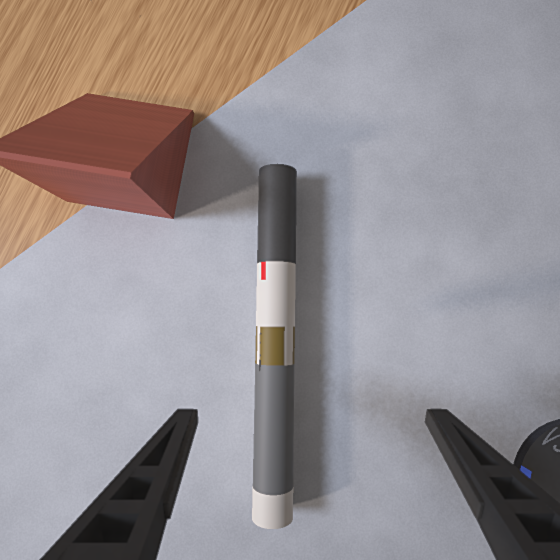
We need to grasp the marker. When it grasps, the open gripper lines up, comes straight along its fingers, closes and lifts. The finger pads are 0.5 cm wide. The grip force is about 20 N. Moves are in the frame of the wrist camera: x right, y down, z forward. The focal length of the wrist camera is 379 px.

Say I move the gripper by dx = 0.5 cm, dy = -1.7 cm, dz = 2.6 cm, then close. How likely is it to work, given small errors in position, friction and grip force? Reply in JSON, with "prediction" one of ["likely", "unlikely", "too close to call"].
{"prediction": "unlikely"}

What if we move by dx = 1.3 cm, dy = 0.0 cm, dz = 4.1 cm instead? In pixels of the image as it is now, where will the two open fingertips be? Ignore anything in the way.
[251, 379] and [418, 379]

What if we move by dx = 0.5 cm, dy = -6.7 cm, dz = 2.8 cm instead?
[227, 209] and [410, 209]
